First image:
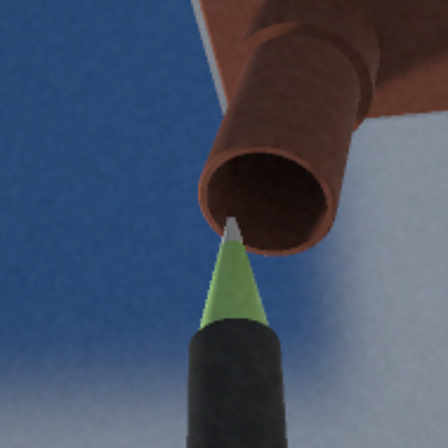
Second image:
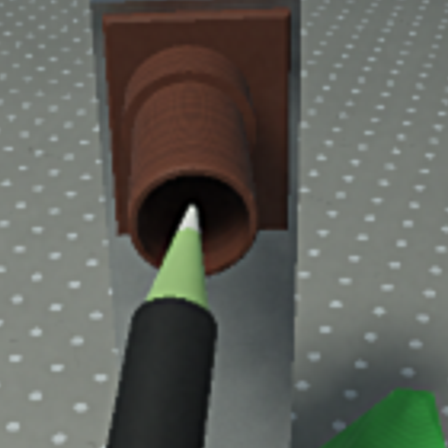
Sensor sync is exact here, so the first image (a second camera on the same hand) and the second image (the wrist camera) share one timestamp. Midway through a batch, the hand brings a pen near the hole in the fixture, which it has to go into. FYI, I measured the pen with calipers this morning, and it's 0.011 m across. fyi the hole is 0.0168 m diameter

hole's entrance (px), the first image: (266, 203)
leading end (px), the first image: (231, 219)
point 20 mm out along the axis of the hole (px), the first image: (237, 301)
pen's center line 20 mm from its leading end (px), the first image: (234, 332)
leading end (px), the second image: (192, 209)
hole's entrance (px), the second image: (193, 224)
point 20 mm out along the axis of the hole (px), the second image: (196, 302)
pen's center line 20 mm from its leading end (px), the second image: (176, 311)
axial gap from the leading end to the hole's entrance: 3 mm
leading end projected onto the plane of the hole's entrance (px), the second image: (192, 199)
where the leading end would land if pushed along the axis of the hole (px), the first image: (236, 205)
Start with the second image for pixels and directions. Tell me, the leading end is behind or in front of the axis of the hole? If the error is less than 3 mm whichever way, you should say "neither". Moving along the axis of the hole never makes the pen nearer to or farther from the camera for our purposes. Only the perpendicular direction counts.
in front
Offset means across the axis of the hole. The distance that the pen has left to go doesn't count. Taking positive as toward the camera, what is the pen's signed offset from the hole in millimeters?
+4 mm
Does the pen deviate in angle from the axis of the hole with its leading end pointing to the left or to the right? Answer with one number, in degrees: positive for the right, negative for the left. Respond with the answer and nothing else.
+7
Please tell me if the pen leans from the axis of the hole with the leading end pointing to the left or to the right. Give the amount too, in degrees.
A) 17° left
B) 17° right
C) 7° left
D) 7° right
D
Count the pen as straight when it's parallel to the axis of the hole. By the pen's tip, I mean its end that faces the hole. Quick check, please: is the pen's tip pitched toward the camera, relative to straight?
Yes
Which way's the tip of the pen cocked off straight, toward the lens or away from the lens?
Toward
